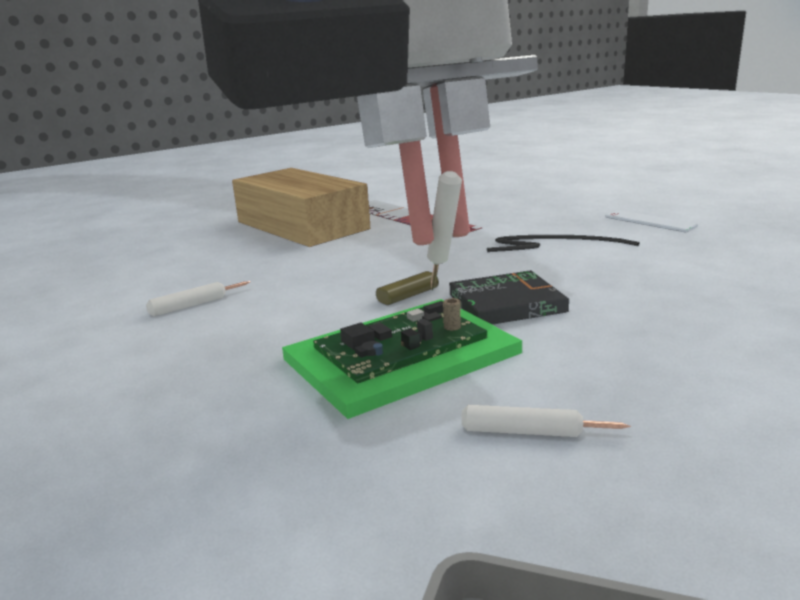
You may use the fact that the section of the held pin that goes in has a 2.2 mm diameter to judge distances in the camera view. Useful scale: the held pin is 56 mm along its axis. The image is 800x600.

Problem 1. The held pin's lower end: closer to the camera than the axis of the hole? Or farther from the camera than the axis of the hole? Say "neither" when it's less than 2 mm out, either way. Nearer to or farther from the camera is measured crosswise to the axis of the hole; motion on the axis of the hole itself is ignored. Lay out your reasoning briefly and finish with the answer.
Tip at (432, 290), hole at (451, 301)
Gap along the axis ≈ 1.7 mm
Pushed straight in, it lands at (432, 294)
Its miss has a component of 7.7 px farther from the camera
Scale that way ≈ 0.89 px/mm
Offset = 7.7 / 0.89 = 8.7 mm
Answer: farther

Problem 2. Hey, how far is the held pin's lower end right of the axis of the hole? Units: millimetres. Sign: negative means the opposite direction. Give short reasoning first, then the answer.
Tip at (432, 290), hole at (451, 301)
Gap along the axis ≈ 1.7 mm
Pushed straight in, it lands at (432, 294)
Its miss has a component of 19.1 px left
Scale that way ≈ 2.33 px/mm
Offset = 19.1 / 2.33 = 8.2 mm
Answer: -8.2

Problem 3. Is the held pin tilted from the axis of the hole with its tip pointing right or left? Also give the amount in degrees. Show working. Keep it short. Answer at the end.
Tip at (432, 290)
50 mm back along its center line: (448, 188)
If it were straight, that would be at (428, 176)
The difference has a component of 20.3 px right
At about 2.52 px/mm, that's 20.3 / 2.52 = 8.1 mm
Its tail end leans asin(8.1 / 50) = 9° that way, so its tip points left
Answer: 9° left

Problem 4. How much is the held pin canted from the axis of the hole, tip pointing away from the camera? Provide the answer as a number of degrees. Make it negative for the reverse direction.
+15
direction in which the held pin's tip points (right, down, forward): [-0.10, 0.78, 0.62]
